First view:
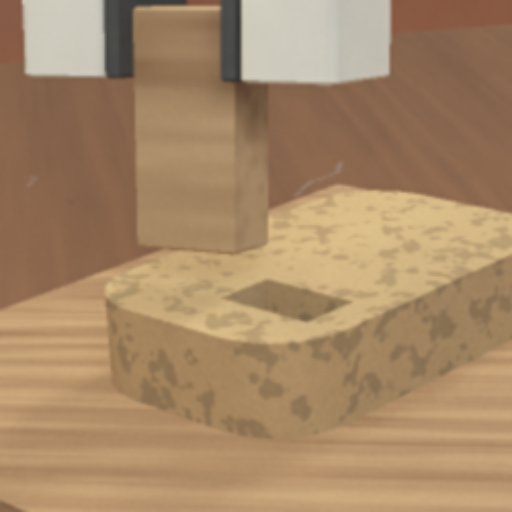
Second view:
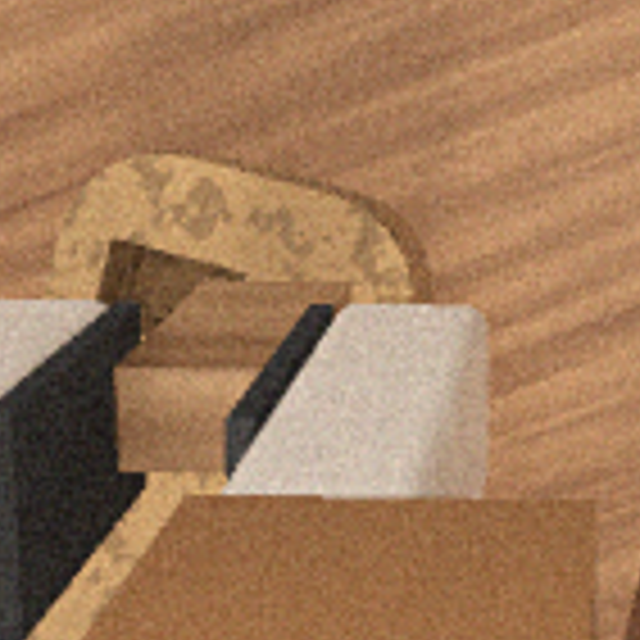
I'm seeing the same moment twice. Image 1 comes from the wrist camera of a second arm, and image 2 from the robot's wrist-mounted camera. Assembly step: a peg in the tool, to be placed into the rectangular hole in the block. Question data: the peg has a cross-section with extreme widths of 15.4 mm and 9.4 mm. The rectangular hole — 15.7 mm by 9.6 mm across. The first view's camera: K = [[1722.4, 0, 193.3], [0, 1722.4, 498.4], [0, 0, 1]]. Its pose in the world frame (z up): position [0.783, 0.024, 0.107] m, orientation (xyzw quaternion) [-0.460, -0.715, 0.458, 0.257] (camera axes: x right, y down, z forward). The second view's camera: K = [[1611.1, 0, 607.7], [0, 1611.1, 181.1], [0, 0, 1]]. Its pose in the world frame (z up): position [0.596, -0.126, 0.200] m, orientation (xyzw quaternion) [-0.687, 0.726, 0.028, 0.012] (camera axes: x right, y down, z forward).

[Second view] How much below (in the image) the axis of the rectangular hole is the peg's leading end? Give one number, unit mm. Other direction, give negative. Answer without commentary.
+7

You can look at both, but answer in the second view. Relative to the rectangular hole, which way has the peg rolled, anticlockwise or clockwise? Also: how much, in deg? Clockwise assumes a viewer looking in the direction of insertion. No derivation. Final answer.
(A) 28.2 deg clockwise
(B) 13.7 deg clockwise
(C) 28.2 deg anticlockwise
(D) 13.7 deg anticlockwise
D

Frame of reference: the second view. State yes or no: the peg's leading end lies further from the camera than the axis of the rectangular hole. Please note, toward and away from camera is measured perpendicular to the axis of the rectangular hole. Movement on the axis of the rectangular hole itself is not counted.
No

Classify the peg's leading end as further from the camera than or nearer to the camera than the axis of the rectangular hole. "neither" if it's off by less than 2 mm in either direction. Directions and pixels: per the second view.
Nearer

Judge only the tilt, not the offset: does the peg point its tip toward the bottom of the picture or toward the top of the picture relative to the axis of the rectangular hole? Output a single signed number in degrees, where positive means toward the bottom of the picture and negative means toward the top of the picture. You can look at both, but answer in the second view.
-9.6

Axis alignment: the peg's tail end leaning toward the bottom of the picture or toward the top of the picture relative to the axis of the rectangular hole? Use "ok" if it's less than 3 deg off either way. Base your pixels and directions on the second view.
Down

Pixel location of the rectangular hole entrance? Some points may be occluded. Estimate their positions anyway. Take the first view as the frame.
(286, 299)

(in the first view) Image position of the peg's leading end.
(203, 246)

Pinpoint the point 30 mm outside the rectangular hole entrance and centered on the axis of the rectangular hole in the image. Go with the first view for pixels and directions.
(279, 77)

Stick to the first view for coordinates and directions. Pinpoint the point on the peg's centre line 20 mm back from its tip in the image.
(201, 98)

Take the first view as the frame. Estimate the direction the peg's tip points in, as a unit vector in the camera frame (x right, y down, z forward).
[0.01, 0.95, 0.30]

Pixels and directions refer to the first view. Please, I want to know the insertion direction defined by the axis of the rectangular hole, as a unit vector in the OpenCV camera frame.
[0.05, 0.89, 0.45]

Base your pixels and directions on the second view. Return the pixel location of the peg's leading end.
(280, 322)

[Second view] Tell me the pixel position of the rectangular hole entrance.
(168, 297)

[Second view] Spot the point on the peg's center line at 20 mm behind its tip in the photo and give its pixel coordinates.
(235, 380)

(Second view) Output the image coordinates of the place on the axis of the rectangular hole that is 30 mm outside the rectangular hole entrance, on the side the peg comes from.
(60, 328)

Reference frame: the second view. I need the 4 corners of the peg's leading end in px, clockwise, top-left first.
(206, 279), (352, 281), (353, 366), (209, 364)

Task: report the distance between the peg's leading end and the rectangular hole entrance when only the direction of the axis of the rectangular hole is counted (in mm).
5

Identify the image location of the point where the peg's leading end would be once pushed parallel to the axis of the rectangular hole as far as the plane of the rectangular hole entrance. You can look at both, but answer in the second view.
(292, 317)

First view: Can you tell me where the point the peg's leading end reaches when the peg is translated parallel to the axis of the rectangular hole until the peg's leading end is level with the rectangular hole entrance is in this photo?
(205, 282)
